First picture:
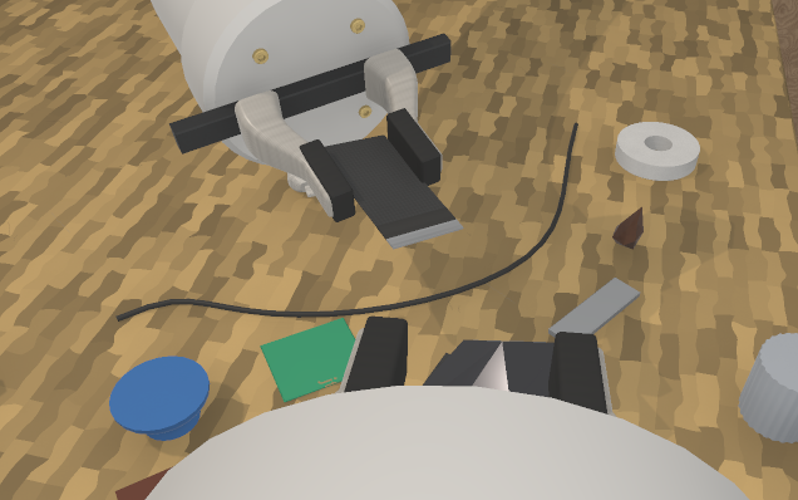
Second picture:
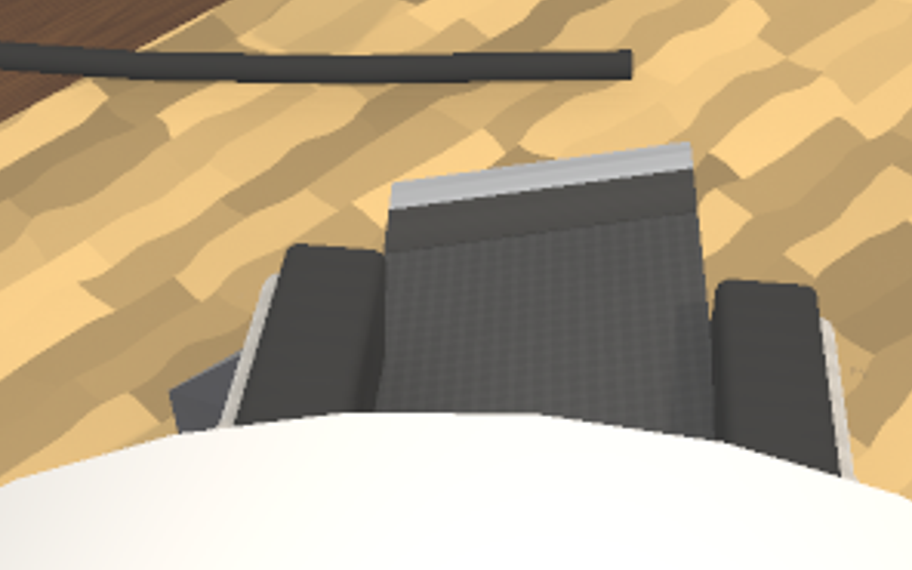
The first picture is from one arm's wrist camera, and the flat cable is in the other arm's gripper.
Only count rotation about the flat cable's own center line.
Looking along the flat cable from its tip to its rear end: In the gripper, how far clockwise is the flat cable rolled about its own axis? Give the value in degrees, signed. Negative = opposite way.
+13
